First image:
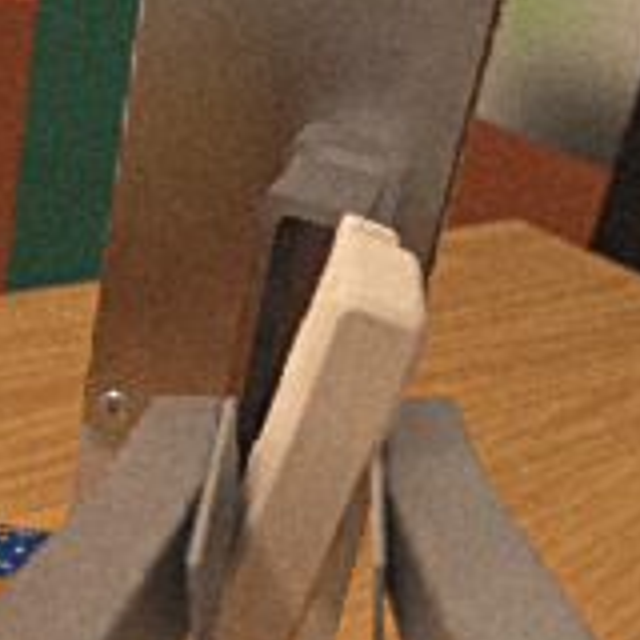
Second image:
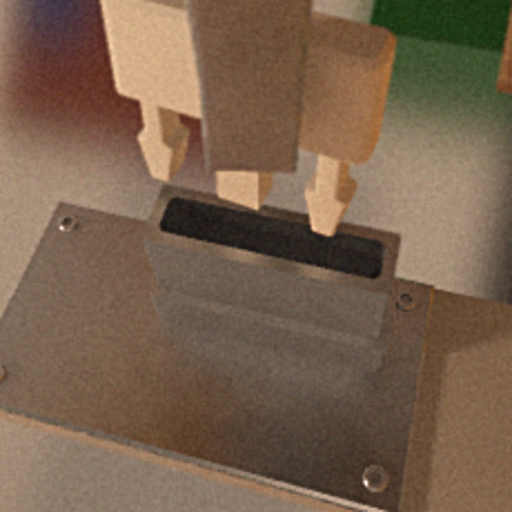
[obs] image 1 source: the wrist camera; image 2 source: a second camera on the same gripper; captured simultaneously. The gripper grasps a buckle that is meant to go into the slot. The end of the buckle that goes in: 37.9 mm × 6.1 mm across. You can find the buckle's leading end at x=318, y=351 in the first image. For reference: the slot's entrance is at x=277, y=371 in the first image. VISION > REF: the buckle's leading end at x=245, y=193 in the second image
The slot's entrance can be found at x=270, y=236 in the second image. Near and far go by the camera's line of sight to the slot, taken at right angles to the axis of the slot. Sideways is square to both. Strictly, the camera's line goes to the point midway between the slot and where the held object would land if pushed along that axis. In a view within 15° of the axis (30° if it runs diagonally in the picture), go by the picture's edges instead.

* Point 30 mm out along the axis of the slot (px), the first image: x=215, y=477
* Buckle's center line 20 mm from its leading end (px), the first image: x=312, y=424
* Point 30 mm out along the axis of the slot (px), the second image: x=267, y=129
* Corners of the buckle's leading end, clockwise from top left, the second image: x=166, y=153, x=344, y=211, x=332, y=237, x=150, y=176
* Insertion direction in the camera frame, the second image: [0.03, 0.57, 0.82]
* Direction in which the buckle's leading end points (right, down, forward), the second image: [-0.01, 0.69, 0.72]
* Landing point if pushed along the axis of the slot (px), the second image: x=246, y=206
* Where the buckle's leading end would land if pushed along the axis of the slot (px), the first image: x=325, y=339

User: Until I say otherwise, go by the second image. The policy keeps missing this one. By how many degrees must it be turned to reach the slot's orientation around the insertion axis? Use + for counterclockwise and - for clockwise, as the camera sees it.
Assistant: 8°

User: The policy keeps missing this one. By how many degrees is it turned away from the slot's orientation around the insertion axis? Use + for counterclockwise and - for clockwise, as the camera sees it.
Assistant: -8°

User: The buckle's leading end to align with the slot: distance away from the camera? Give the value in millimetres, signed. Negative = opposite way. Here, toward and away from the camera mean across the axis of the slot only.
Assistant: -6.4

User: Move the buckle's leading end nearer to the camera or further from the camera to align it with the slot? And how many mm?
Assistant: 6.4 mm nearer

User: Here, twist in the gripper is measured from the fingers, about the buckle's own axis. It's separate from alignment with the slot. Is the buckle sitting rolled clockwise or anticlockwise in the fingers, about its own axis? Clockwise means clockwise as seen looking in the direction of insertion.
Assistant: Clockwise

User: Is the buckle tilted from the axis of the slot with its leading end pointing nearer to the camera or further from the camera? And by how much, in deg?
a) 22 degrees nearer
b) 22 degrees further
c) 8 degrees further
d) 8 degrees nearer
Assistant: d

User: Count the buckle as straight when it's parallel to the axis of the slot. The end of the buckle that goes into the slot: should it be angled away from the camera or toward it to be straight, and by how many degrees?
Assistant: Away from the camera, 8°
